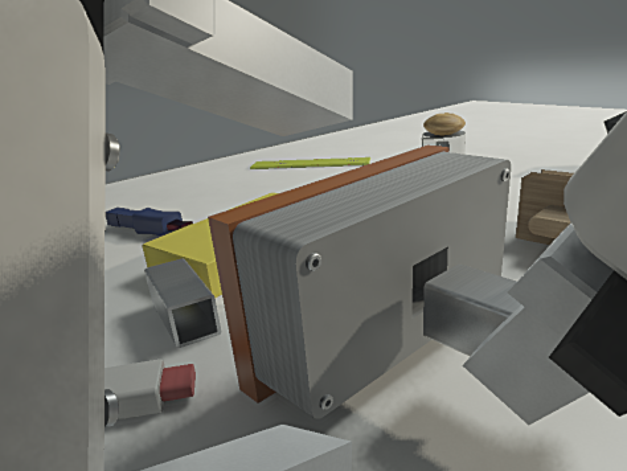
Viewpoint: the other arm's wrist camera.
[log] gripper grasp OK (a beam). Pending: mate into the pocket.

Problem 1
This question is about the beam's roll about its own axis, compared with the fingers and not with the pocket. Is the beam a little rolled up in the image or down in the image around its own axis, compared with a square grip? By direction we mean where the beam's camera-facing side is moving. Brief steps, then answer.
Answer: Across its tip, its midline runs from (441, 325) to (443, 272)
Square in the fingers, that would run from (445, 322) to (439, 275)
So it's rolled about 13° up in the image
=> Up

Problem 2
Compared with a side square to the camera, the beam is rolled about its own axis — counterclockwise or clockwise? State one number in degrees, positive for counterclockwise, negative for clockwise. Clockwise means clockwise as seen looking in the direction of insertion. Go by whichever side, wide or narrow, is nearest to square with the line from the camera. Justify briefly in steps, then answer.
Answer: Across its tip, its midline runs from (441, 325) to (443, 272)
Square to the camera, that would run from (431, 328) to (453, 271)
So it's rolled about 34° counterclockwise
=> 34

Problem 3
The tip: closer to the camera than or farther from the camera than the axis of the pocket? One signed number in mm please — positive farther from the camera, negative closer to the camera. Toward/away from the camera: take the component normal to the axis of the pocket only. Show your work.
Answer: Tip at (442, 299), pocket at (430, 282)
Gap along the axis ≈ 10.2 mm
Pushed straight in, it lands at (417, 290)
Its miss has a component of 9.7 px closer to the camera
Scale that way ≈ 1.52 px/mm
Offset = 9.7 / 1.52 = 6.4 mm
=> -6.4

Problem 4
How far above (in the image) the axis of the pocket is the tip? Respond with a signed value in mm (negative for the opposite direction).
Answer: -4.3

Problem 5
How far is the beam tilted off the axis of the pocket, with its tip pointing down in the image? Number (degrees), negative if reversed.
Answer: -1

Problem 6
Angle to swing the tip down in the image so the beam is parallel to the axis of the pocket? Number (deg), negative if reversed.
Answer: 1

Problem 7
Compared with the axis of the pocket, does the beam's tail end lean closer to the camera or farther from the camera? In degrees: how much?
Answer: 1 degree closer

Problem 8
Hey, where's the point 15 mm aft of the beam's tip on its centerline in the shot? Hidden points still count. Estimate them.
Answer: (482, 314)

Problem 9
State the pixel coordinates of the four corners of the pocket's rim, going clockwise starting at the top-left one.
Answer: (412, 265), (448, 246), (446, 297), (412, 319)

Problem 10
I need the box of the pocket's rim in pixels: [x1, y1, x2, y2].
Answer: [412, 246, 448, 319]

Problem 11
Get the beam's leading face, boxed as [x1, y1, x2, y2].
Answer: [422, 262, 461, 337]

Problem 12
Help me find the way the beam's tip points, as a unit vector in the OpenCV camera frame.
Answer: [-0.67, -0.28, 0.68]

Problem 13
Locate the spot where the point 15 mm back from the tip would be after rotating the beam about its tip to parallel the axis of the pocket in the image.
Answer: (483, 314)
